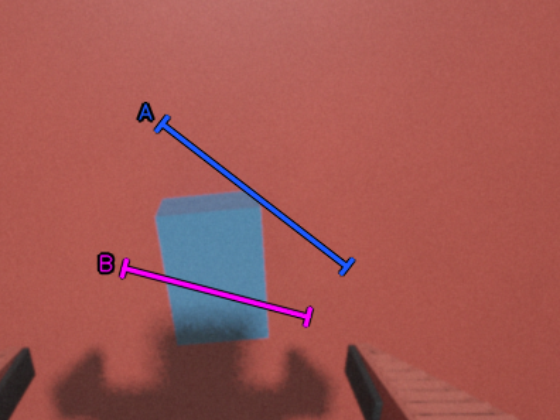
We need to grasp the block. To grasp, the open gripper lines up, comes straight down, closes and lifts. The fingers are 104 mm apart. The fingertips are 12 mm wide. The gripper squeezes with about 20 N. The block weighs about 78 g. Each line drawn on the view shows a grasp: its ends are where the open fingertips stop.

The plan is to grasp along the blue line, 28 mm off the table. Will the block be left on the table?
Yes.
